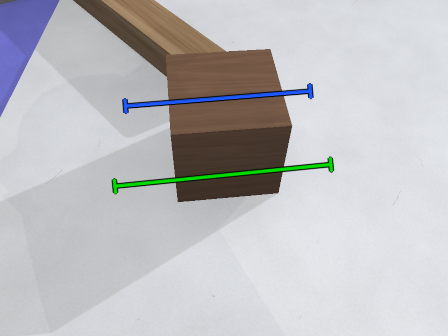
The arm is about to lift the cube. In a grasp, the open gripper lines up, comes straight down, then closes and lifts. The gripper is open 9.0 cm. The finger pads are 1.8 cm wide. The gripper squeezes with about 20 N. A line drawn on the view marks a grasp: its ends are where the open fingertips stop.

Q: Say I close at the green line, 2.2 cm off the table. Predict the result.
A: It's held firmly, and lifts cleanly.
